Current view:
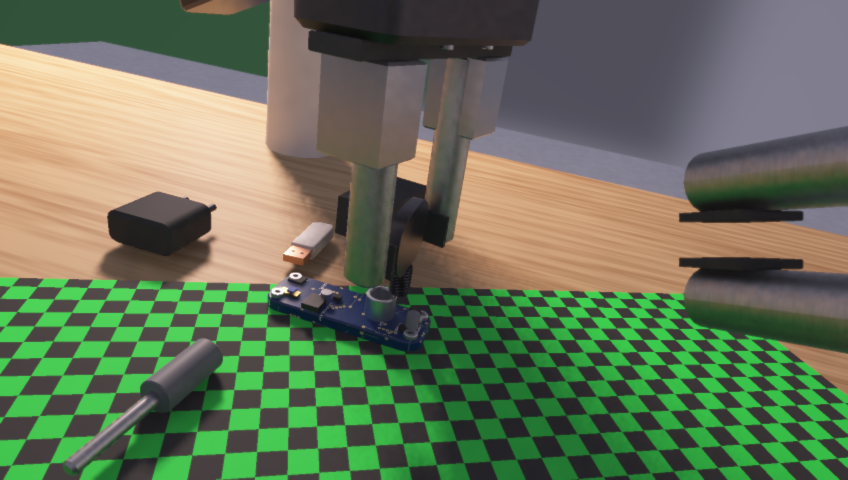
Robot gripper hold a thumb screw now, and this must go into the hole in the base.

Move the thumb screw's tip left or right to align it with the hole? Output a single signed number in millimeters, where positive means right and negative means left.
-7.7

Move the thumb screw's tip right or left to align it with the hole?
Left
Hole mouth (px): [381, 293]
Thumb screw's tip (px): [398, 292]
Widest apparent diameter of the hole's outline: 23 px
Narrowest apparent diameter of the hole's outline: 12 px
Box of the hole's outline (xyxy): [370, 287, 393, 299]
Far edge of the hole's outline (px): [382, 288]
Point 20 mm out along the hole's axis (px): [387, 256]
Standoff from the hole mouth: 1.6 mm
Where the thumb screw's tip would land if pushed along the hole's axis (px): [398, 294]
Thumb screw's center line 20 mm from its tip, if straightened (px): [404, 254]
